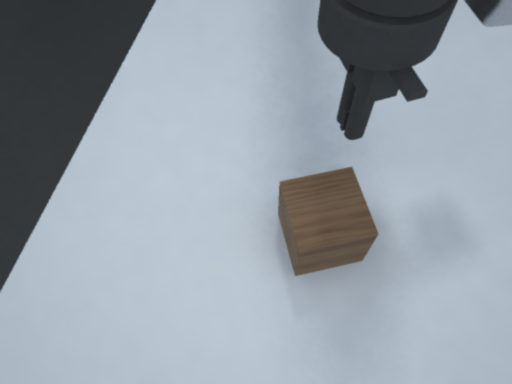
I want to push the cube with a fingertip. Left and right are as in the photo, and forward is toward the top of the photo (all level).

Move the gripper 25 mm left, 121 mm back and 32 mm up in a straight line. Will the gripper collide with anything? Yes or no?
Yes
